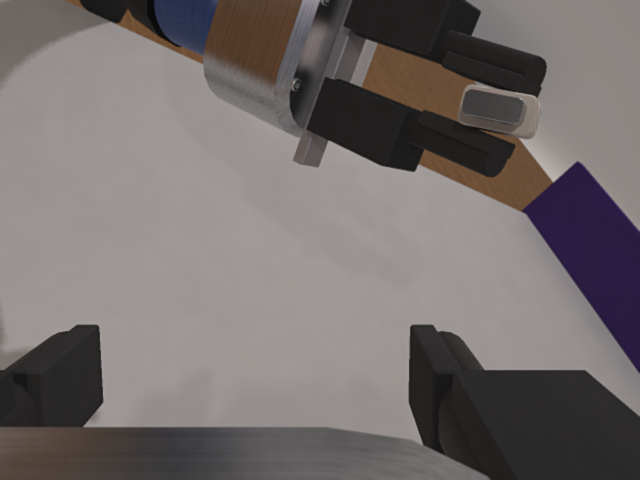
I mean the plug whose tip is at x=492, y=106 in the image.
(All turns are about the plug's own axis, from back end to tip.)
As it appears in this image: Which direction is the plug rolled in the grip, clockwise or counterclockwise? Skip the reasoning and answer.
counterclockwise
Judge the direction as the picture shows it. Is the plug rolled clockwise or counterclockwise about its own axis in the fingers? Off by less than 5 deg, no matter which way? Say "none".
counterclockwise
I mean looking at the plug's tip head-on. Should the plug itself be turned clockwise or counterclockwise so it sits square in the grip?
clockwise
